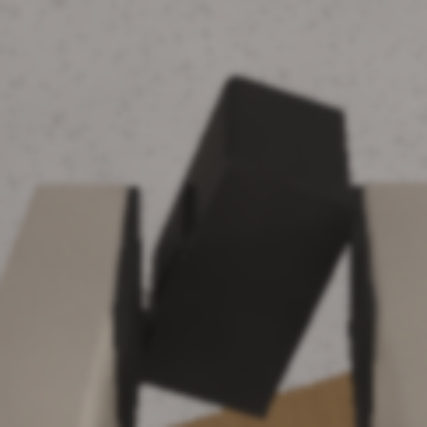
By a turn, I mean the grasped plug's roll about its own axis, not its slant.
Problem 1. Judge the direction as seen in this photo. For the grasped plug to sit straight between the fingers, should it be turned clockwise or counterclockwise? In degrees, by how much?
Counterclockwise, 21 deg

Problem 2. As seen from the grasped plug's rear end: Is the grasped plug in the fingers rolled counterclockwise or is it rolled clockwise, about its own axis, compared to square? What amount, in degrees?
Clockwise, 21 deg

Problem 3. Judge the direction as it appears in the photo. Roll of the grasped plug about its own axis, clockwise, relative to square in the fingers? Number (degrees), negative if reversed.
+21

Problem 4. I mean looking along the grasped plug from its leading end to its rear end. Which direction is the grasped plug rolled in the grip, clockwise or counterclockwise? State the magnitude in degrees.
Counterclockwise, 21 deg
